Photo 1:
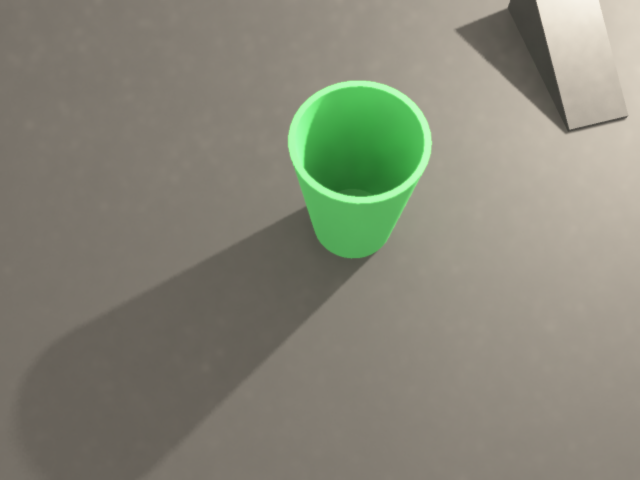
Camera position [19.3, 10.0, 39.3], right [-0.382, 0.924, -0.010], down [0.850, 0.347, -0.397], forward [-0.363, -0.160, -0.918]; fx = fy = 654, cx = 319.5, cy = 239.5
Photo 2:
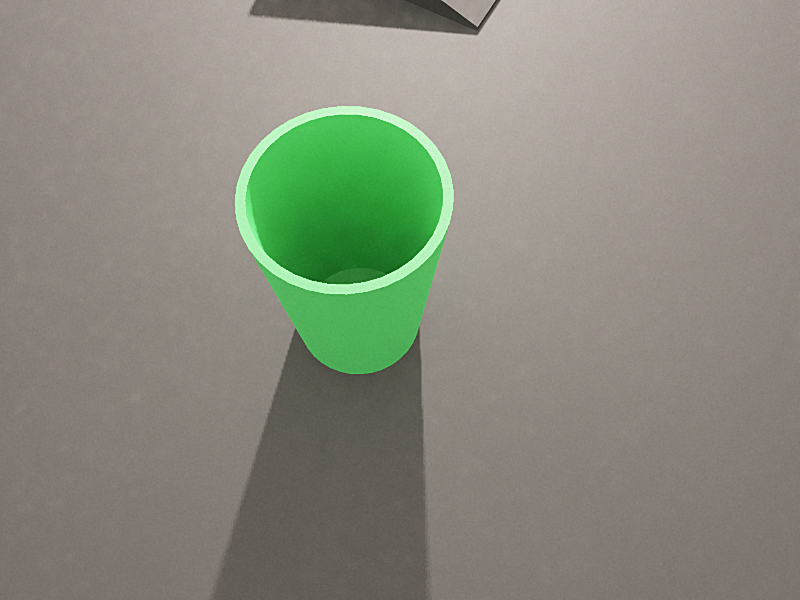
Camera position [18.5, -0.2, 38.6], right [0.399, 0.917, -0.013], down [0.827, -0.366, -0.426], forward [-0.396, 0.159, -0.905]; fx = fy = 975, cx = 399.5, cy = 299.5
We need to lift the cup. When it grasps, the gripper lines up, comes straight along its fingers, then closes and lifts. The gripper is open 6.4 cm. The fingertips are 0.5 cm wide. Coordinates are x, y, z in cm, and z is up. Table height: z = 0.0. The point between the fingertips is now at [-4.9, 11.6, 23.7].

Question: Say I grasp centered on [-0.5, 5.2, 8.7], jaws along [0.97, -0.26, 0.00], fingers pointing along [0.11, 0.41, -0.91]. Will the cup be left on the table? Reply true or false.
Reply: false
